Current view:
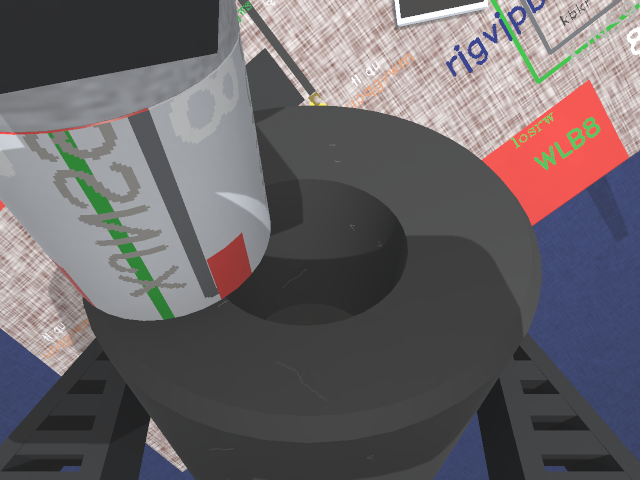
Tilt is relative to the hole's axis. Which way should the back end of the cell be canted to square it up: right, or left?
It should be canted right.
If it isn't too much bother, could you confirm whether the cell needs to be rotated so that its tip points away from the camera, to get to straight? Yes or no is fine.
No
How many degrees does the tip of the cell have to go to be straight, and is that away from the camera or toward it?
5°, toward the camera
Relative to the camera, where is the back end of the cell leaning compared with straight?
Toward the camera
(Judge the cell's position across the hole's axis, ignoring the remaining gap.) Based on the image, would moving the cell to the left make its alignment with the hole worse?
Yes
